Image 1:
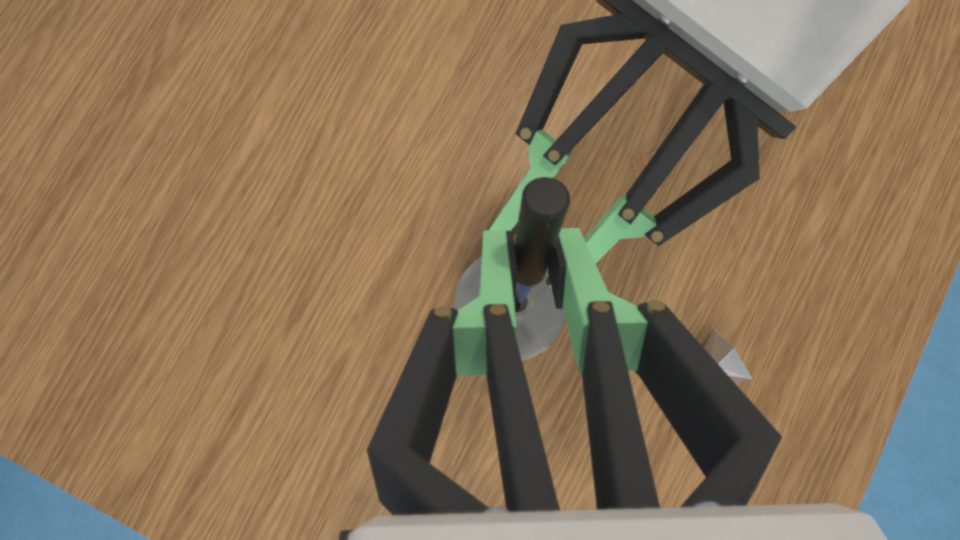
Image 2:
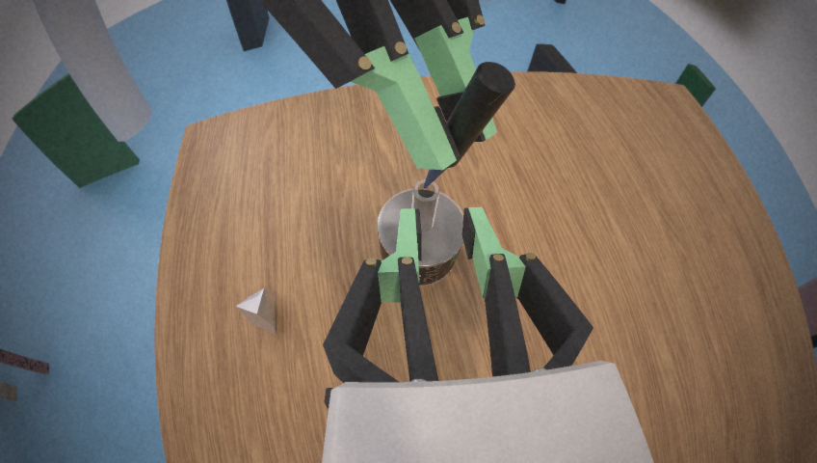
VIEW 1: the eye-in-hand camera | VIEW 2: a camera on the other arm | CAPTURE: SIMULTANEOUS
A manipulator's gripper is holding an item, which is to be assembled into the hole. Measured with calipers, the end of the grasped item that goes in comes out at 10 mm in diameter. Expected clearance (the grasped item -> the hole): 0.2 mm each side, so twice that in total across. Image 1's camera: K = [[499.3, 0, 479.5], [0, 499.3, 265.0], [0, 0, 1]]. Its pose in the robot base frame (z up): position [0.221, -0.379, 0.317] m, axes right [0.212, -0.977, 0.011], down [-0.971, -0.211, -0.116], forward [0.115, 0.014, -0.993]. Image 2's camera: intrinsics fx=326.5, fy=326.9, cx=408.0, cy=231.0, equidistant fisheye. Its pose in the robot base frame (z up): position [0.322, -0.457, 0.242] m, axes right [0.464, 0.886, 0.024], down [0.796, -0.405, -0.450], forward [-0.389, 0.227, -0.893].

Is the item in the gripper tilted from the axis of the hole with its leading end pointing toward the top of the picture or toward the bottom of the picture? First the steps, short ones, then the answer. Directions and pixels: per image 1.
Leading end at x=520, y=300
50 mm back along its center line: x=531, y=257
If it were straight, that would be at x=534, y=294
The difference has a component of 36.7 px toward the top of the picture
At about 2.79 px/mm, that's 36.7 / 2.79 = 13.2 mm
Its rear end leans asin(13.2 / 50) = 15° that way, so its leading end points toward the bottom of the picture
So: down
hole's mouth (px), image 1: x=516, y=301
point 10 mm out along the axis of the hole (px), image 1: x=518, y=300
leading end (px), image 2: x=424, y=186
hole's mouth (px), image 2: x=426, y=190
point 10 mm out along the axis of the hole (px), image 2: x=427, y=179
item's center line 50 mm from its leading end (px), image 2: x=453, y=142
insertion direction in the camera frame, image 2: [-0.02, 0.45, 0.89]
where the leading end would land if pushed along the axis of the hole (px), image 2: x=424, y=191
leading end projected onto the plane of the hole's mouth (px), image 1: x=520, y=301
